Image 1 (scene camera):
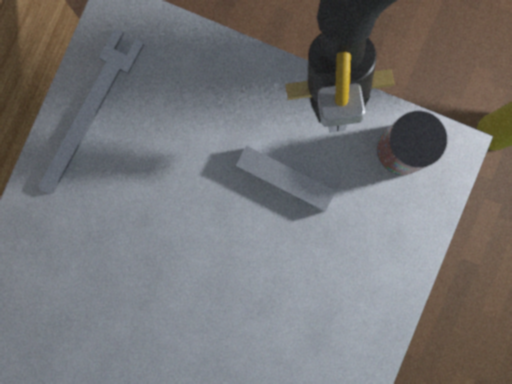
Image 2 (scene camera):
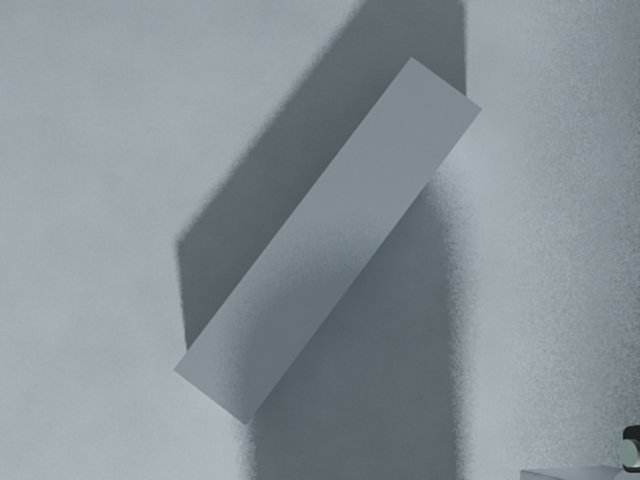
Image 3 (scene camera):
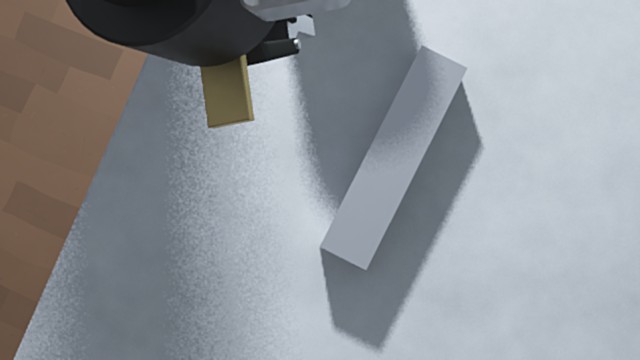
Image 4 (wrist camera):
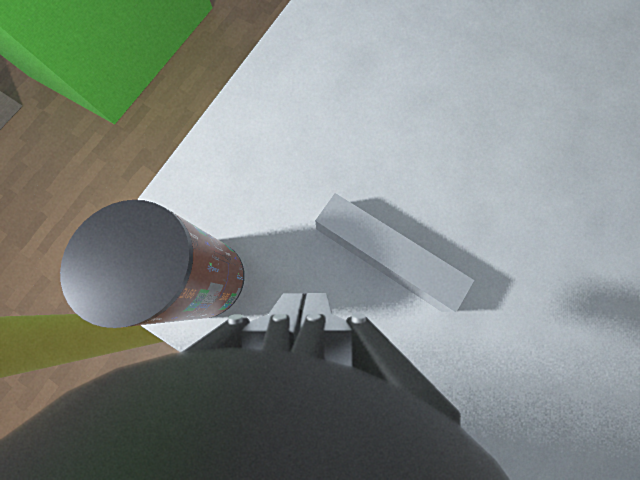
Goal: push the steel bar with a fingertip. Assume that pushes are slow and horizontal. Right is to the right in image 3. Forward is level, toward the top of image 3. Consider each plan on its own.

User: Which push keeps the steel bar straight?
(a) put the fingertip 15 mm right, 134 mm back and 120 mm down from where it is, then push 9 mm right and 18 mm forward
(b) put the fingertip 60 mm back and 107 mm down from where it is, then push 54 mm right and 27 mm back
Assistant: (a)

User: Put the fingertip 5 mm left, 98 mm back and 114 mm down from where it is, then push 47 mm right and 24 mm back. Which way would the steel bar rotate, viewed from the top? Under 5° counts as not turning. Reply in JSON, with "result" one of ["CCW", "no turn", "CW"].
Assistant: {"result": "CCW"}

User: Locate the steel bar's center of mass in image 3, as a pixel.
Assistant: [392, 159]

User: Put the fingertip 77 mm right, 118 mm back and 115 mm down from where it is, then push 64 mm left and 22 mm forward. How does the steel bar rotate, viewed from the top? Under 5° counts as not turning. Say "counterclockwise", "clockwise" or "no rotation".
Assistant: clockwise

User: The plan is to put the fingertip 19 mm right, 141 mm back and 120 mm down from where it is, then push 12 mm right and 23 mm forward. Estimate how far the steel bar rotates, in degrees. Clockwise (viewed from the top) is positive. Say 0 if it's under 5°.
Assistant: 0

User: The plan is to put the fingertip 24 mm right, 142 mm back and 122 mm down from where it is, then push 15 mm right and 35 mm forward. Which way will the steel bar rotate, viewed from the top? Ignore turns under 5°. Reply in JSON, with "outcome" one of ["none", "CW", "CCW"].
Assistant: {"outcome": "none"}
